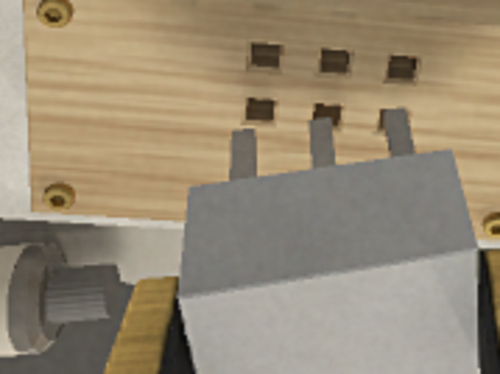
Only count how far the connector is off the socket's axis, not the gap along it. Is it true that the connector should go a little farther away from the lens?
No
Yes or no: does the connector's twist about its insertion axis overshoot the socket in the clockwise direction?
No
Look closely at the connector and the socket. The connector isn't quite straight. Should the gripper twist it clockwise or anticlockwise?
clockwise
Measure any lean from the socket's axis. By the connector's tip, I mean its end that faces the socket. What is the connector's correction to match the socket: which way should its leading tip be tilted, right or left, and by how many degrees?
Right, 6 degrees
